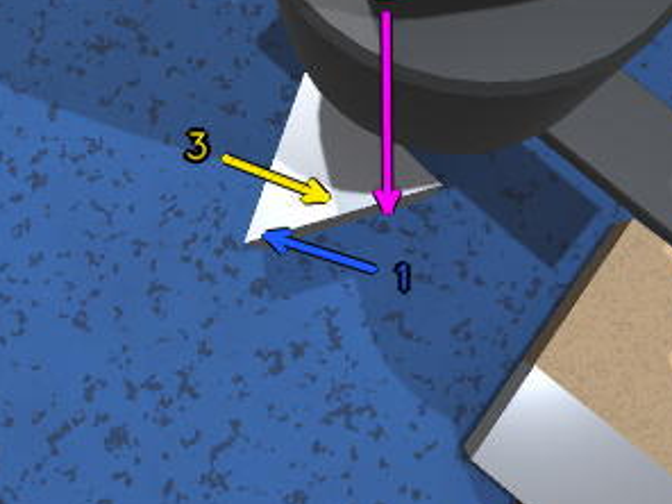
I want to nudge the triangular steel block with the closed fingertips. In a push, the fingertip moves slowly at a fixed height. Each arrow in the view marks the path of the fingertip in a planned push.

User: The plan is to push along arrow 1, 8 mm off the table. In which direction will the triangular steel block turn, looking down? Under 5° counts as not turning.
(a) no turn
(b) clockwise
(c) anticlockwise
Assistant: b
